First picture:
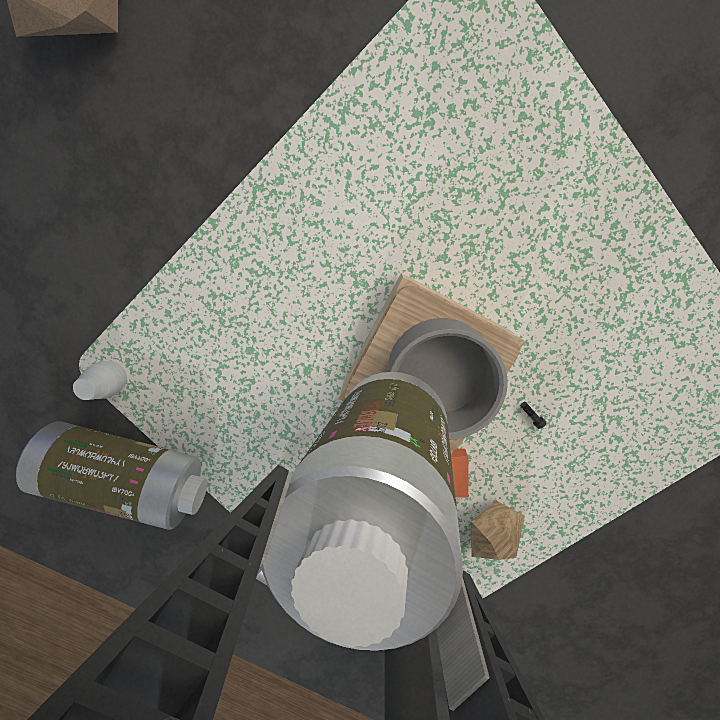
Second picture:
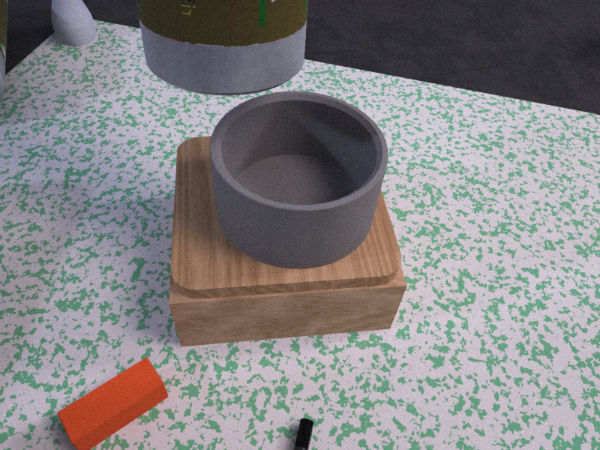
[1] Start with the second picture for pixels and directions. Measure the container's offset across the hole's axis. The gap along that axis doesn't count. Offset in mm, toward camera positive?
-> -21 mm

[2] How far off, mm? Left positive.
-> 29 mm

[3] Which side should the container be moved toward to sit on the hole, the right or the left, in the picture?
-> right

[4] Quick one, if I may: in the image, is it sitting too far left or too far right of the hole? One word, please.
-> left

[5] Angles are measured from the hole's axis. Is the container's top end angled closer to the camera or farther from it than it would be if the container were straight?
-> It's angled farther from the camera.

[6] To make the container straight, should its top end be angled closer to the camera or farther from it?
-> It should be angled closer to the camera.
